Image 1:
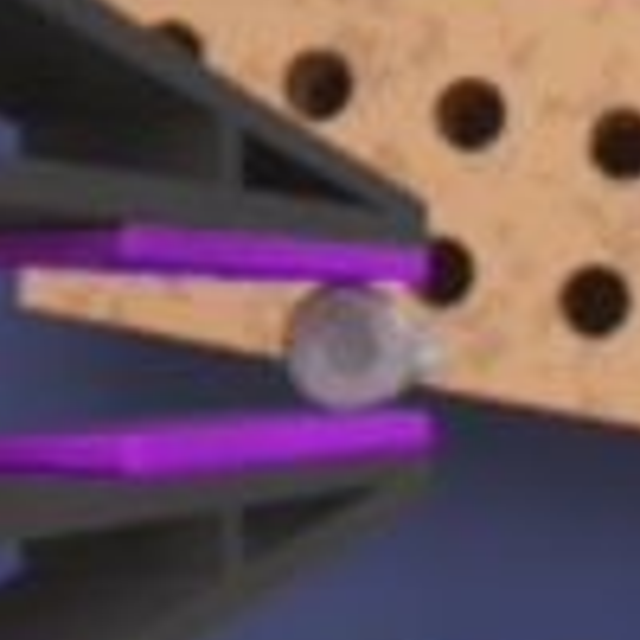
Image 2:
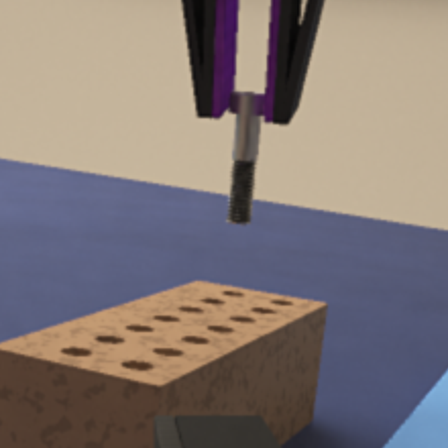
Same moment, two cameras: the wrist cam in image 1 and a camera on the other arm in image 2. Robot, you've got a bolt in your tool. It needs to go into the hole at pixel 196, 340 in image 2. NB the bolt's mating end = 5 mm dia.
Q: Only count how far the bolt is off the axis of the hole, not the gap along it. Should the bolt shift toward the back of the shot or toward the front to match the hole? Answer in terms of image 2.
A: Toward the back

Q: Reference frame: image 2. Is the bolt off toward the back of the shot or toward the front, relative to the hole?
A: Toward the front

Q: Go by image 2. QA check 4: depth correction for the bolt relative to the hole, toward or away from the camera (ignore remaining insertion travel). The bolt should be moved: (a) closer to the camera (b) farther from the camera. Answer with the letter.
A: b

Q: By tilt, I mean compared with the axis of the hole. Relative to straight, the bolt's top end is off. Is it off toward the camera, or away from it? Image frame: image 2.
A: toward

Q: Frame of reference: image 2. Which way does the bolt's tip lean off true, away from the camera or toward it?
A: Away

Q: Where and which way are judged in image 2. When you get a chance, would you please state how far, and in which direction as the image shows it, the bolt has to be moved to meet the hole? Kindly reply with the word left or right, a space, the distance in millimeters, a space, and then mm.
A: left 5.9 mm

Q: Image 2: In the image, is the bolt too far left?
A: No

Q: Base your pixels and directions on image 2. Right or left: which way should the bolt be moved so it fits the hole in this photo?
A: left
